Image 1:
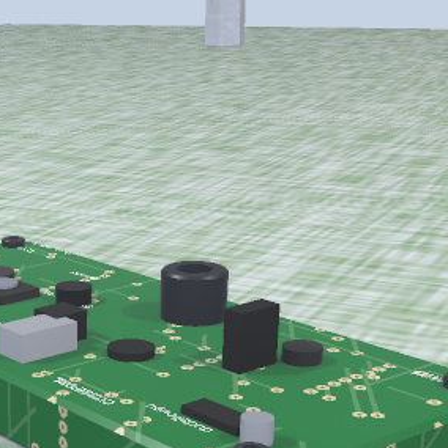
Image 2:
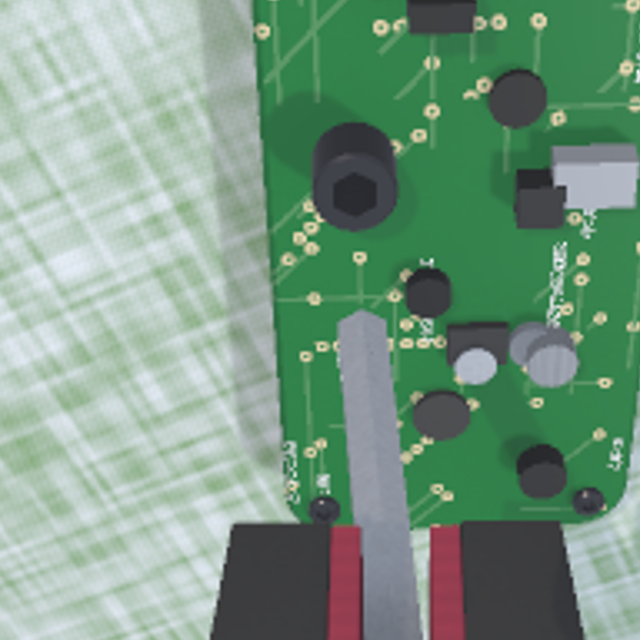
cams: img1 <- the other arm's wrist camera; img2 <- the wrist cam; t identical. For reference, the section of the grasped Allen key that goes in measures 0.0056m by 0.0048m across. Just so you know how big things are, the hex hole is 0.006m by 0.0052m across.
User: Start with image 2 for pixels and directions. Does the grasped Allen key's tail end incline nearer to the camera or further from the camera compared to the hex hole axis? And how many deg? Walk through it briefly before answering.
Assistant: Tip at (361, 330)
30 mm back along its center line: (381, 527)
If it were straight, that would be at (369, 527)
The difference has a component of 0.5 px further from the camera
At about 8.38 px/mm, that's 0.5 / 8.38 = 0.1 mm
Its tail end leans asin(0.1 / 30) = 0° that way
So: 0 degrees

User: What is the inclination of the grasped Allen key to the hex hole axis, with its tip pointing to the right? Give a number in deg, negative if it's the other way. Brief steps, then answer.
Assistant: Tip at (361, 330)
30 mm back along its center line: (381, 527)
If it were straight, that would be at (369, 527)
The difference has a component of 11.8 px to the right
At about 11.23 px/mm, that's 11.8 / 11.23 = 1.1 mm
Its tail end leans asin(1.1 / 30) = 2° that way, so its tip points to the left
So: -2

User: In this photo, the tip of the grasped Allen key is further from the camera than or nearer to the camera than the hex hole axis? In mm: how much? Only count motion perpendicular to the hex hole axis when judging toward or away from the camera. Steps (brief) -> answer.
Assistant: Image 2: tip at (361, 330), hex hole at (355, 195)
Image 1: tip at (224, 46), hex hole at (194, 268)
Let g be the gap along the axis, d the offset away from image 2's camera, and s the offset to the right in image 2
s ≈ 0.1 mm
In image 2 it looks 13.2 mm out along the axis: 0.51 g + 0.86 d = 13.2
In image 1 it looks 31.2 mm out along the axis: 0.96 g + 0.18 d - 0.19 s = 31.2
Solving: g = 33.4 mm, d = -4.4 mm
So: Nearer, 4.4 mm
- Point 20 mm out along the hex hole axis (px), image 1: (199, 137)
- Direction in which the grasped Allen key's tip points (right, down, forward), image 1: [0.07, 0.93, 0.36]
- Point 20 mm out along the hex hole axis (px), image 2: (358, 292)
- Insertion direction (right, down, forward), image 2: [-0.01, -0.74, 0.67]
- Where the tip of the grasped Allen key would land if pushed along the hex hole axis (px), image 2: (354, 161)
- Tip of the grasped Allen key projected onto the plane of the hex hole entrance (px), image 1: (214, 274)
